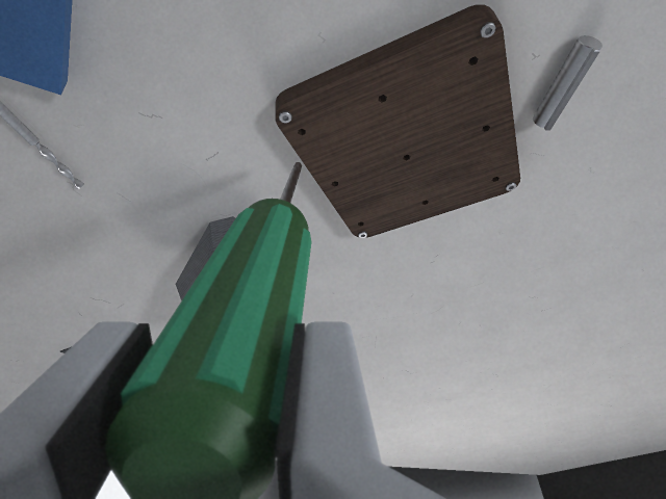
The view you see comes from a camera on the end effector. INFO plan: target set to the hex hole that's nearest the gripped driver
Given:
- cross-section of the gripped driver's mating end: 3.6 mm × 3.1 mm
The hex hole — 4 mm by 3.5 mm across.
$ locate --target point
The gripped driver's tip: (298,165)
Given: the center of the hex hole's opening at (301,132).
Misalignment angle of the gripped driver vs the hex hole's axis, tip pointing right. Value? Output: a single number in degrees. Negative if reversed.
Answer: 5
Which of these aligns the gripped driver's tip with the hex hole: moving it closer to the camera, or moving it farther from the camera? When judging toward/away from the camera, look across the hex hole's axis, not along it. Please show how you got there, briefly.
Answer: Tip at (298,165), hex hole at (301,132)
Gap along the axis ≈ 14.6 mm
Pushed straight in, it lands at (296,143)
Its miss has a component of 10.9 px farther from the camera
Scale that way ≈ 1.77 px/mm
Offset = 10.9 / 1.77 = 6.2 mm
Answer: closer
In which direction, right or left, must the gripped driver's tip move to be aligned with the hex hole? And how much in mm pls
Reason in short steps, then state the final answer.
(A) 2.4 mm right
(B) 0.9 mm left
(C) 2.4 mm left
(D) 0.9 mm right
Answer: Tip at (298,165), hex hole at (301,132)
Gap along the axis ≈ 14.6 mm
Pushed straight in, it lands at (296,143)
Its miss has a component of 5.4 px left
Scale that way ≈ 2.25 px/mm
Offset = 5.4 / 2.25 = 2.4 mm
Answer: A
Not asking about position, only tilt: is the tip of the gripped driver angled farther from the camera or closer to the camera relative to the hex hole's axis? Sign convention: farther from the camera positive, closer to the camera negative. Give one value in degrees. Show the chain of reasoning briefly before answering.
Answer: If it were straight, the gripped driver would be seen about 44° from end-on
It's seen about 12° from end-on
Its rear end leans 44 - 12 = 32° closer to the camera, so its tip points farther from the camera
Answer: 32
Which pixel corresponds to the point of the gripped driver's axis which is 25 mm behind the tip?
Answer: (293,179)
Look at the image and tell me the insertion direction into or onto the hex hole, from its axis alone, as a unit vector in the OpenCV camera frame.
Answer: [-0.08, -0.81, 0.58]
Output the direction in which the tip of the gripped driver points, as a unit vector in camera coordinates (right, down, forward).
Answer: [0.00, -0.38, 0.93]
